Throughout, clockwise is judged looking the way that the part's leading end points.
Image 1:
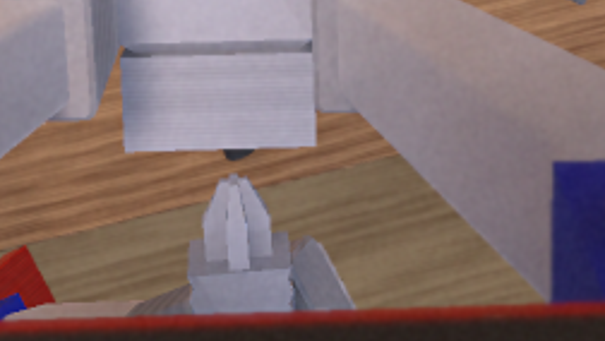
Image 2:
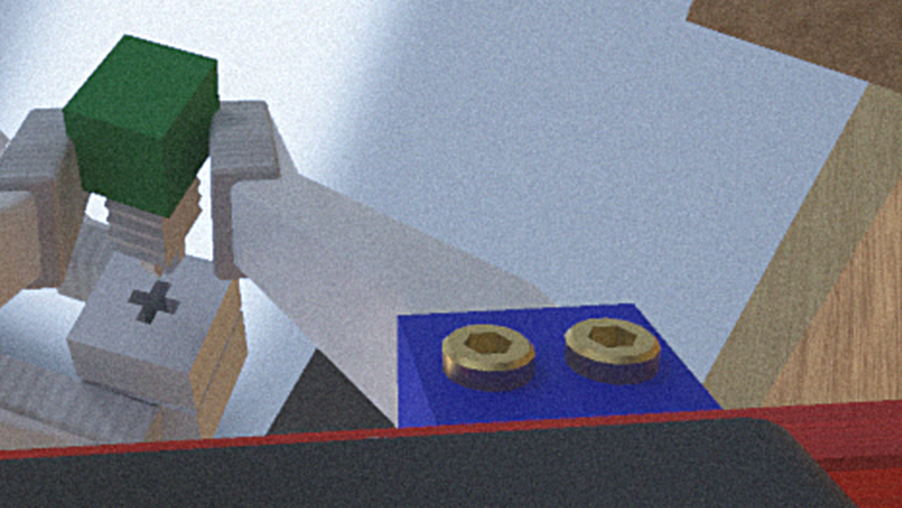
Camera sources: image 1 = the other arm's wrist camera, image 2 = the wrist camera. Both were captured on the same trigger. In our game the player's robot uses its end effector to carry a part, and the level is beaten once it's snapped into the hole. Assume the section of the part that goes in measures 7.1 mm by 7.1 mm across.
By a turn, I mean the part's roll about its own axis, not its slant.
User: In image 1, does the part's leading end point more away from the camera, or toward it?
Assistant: Toward
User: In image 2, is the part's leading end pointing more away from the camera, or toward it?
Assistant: Away
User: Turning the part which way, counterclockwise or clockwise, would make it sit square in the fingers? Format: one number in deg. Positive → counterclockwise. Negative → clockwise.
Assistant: 26
